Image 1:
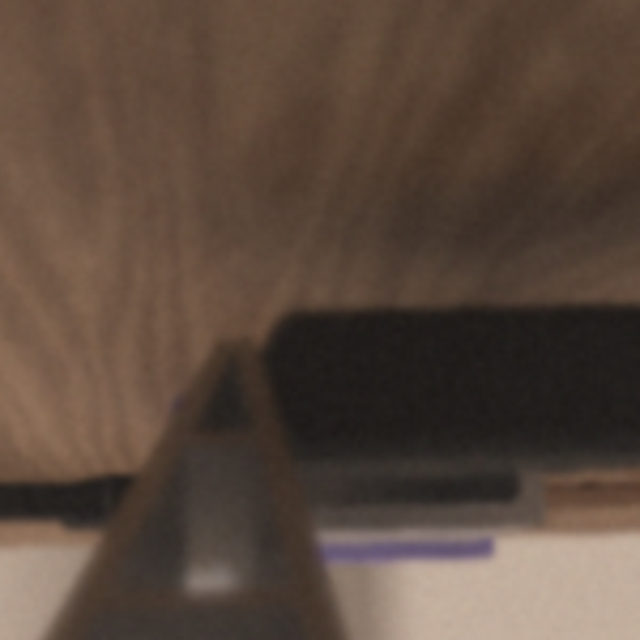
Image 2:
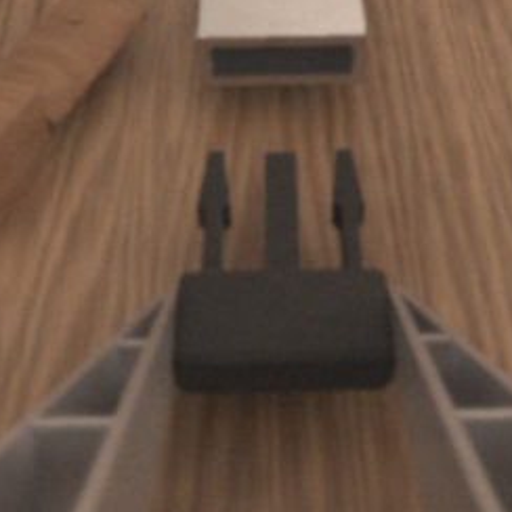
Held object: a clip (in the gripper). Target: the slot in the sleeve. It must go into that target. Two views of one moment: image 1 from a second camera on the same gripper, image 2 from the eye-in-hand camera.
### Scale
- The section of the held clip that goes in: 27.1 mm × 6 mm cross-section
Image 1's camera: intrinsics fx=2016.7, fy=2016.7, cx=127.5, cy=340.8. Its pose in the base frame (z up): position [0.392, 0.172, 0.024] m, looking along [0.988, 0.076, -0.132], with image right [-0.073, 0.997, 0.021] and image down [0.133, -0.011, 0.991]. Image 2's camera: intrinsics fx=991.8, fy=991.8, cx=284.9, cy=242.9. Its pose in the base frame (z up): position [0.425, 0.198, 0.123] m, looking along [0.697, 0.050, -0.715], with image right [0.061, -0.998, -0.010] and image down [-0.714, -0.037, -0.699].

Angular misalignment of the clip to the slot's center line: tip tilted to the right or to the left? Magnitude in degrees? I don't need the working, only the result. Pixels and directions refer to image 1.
0°
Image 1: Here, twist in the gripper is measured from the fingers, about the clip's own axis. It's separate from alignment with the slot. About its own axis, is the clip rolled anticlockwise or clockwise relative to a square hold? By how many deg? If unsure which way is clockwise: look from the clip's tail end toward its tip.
0°
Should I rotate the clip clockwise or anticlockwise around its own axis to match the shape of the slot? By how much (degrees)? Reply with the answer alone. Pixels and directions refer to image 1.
0°
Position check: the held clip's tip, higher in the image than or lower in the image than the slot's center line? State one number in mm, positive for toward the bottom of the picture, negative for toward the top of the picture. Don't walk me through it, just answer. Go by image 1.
0
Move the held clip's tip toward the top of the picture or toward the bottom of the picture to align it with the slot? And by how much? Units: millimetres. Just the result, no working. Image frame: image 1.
0 mm
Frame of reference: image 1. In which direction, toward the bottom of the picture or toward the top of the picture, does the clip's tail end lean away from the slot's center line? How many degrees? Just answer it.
0°
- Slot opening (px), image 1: (373, 470)
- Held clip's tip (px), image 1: (423, 441)
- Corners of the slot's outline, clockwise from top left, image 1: (226, 438), (517, 432), (520, 503), (228, 509)
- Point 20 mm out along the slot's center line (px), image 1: (400, 455)
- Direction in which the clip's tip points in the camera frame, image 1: [0.00, 0.13, 0.99]
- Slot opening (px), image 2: (281, 61)
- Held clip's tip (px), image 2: (280, 163)
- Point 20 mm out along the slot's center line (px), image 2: (283, 127)
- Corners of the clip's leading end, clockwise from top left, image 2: (207, 151), (352, 148), (350, 175), (210, 177)
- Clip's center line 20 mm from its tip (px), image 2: (281, 247)
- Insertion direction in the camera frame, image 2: [-0.02, -0.71, 0.70]
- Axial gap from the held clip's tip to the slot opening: 29 mm
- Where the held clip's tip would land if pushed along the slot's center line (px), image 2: (278, 62)
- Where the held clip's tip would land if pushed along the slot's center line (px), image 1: (379, 466)
